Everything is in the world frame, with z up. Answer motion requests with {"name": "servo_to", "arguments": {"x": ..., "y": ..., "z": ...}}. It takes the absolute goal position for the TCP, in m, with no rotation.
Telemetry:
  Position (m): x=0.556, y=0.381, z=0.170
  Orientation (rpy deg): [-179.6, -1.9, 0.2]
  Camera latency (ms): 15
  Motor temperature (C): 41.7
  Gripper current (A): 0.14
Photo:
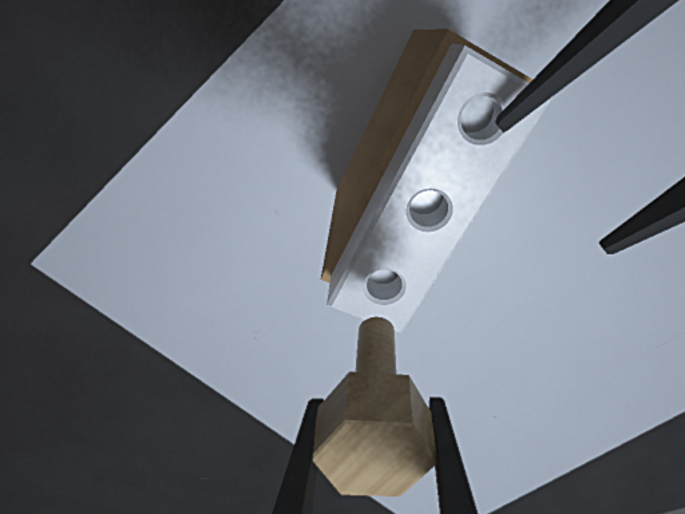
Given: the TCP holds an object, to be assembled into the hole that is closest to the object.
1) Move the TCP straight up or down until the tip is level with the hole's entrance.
{"name": "servo_to", "arguments": {"x": 0.556, "y": 0.381, "z": 0.145}}
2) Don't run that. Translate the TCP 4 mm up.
{"name": "servo_to", "arguments": {"x": 0.556, "y": 0.381, "z": 0.174}}
